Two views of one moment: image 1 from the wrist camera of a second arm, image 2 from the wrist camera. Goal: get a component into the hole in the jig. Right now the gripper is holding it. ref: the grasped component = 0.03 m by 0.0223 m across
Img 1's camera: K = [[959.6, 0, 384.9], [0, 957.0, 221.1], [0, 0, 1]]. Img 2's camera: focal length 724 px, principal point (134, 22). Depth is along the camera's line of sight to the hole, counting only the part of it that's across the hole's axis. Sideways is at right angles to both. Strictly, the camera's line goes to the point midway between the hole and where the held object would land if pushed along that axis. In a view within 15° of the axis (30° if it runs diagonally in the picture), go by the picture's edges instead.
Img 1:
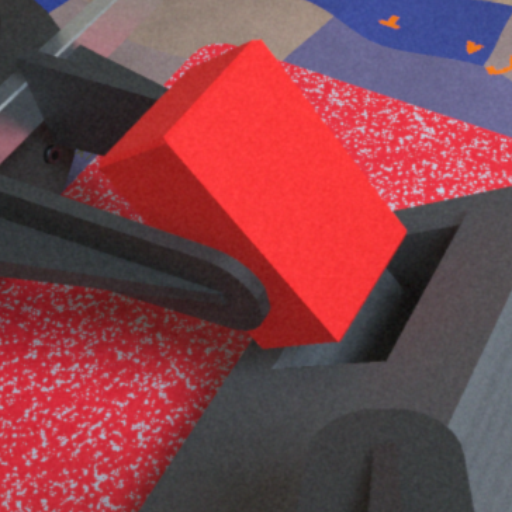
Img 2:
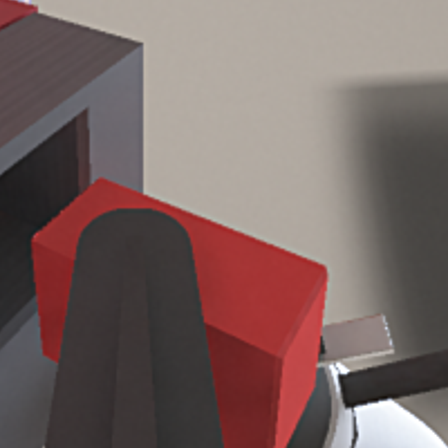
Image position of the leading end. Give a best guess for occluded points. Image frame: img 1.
(337, 292)
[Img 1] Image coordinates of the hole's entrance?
(370, 289)
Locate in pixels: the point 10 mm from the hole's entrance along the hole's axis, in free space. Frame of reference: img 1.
(342, 256)
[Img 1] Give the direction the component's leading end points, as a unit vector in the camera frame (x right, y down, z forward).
[0.55, 0.72, 0.42]
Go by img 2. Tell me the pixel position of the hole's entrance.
(44, 226)
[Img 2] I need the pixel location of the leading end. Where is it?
(68, 262)
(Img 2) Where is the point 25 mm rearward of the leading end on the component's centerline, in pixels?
(173, 313)
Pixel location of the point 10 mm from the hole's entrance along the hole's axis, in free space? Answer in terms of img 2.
(83, 244)
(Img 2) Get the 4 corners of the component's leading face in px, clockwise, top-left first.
(31, 239), (94, 181), (99, 282), (41, 346)
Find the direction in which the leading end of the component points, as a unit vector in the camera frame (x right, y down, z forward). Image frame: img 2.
[-0.84, -0.22, 0.50]
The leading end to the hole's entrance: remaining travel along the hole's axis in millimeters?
6.2 mm
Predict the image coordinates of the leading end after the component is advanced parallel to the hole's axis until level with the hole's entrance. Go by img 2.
(44, 251)
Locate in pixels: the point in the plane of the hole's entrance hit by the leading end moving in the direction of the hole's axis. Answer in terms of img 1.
(355, 312)
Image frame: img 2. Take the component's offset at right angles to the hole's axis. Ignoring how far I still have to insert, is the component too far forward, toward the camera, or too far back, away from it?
It's too far back.
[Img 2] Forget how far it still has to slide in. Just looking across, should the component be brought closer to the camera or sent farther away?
closer
